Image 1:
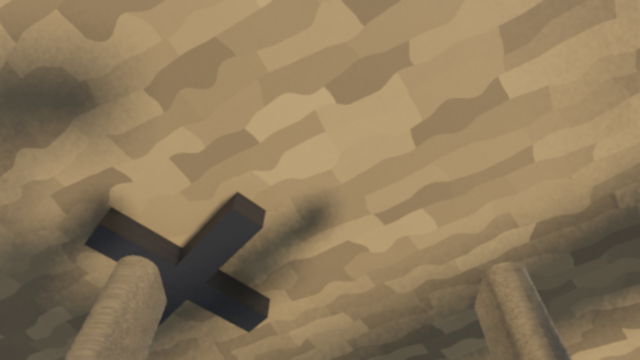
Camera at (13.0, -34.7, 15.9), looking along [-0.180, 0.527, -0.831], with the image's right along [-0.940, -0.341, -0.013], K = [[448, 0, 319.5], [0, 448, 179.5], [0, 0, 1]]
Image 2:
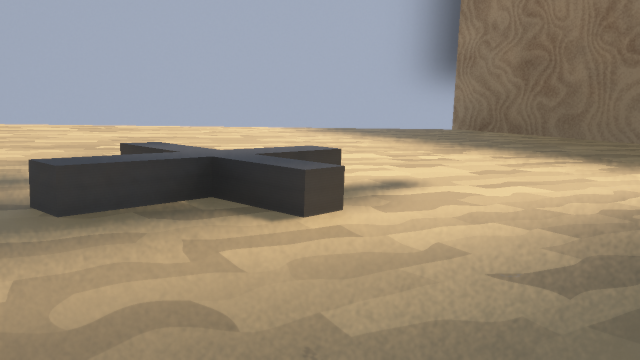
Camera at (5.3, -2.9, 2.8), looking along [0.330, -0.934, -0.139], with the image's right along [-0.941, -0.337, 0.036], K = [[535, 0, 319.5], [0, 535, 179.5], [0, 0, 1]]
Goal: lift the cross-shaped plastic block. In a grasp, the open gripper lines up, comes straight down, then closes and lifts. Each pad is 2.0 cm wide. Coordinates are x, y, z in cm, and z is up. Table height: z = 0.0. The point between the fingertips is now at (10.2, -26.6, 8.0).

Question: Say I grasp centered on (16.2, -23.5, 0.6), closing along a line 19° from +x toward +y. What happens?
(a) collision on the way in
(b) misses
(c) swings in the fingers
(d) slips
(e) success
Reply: b
